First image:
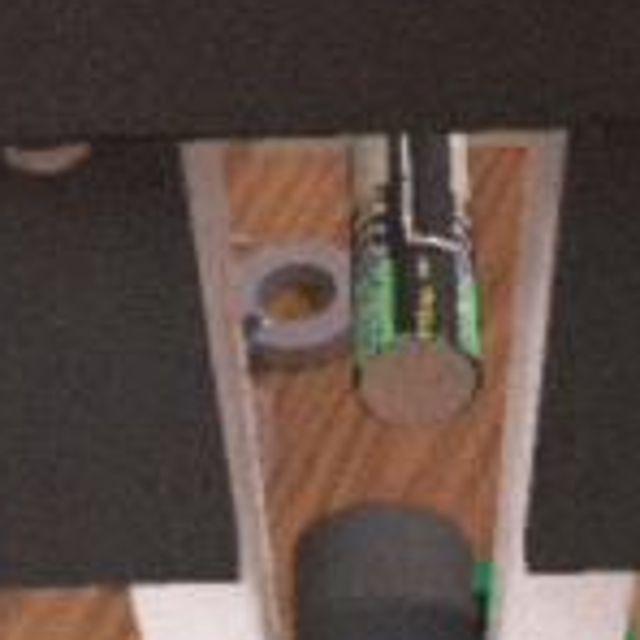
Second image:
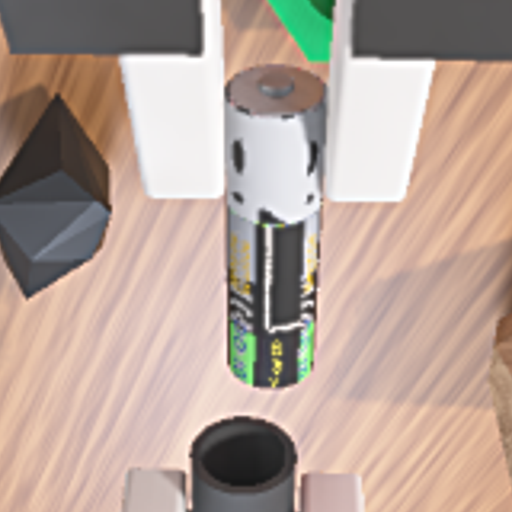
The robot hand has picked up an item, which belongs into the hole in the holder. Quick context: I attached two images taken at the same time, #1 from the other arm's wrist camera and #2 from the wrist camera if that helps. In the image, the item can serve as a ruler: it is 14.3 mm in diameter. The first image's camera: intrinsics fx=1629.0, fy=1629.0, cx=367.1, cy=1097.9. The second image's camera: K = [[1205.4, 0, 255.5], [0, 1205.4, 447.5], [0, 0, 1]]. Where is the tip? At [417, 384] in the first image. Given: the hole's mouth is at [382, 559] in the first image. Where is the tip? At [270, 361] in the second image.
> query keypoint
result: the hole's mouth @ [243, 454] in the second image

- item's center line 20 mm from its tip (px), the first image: [412, 241]
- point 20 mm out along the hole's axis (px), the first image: [378, 405]
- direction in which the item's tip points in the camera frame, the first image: [0.02, 0.95, -0.30]
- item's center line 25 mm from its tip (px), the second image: [273, 238]
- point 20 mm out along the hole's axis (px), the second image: [244, 372]
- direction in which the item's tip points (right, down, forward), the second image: [-0.01, 0.69, 0.73]
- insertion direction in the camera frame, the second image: [-0.01, 0.69, 0.73]
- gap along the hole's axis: 22.7 mm
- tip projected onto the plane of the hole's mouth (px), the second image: [267, 454]
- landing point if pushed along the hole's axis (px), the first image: [423, 559]
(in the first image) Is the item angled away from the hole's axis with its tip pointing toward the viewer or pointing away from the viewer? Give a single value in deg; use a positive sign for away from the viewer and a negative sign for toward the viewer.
0
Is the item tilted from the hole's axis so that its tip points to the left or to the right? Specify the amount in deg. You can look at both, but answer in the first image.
0°
